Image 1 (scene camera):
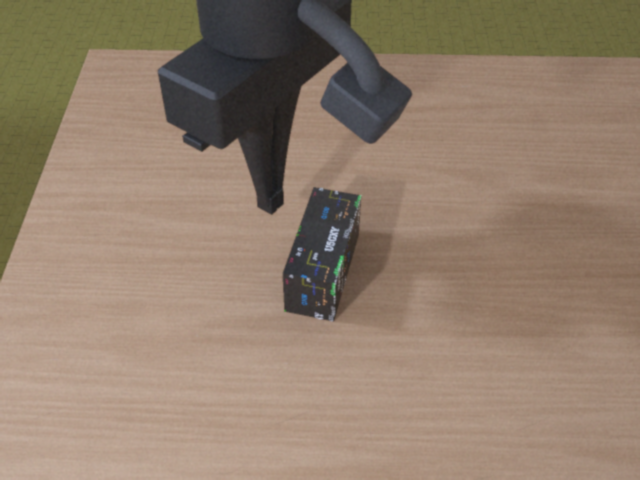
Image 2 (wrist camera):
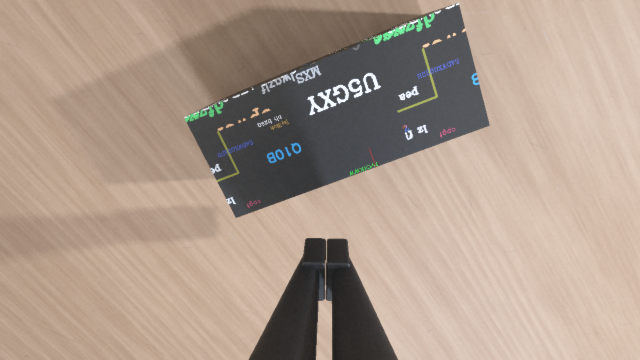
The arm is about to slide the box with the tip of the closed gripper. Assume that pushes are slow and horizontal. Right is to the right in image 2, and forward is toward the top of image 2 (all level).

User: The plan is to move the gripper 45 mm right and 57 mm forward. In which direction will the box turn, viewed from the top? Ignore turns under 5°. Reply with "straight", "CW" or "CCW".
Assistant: CCW

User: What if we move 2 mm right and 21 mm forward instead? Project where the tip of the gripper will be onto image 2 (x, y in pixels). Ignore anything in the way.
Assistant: [333, 201]

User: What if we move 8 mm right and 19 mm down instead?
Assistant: [346, 231]

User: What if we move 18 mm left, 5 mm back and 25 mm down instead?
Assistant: [284, 234]
